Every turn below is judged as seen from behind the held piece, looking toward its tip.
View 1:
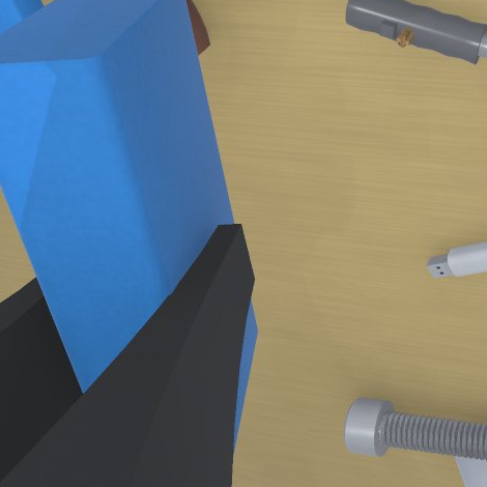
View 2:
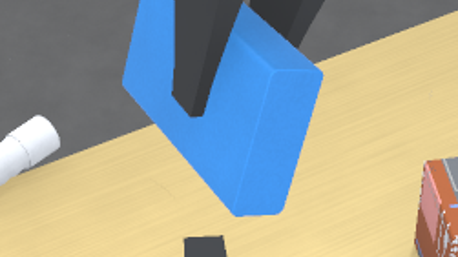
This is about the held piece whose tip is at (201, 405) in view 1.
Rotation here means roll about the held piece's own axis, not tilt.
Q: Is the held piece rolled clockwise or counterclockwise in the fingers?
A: counterclockwise

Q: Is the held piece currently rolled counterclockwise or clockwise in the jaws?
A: counterclockwise

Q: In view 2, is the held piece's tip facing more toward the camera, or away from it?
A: toward
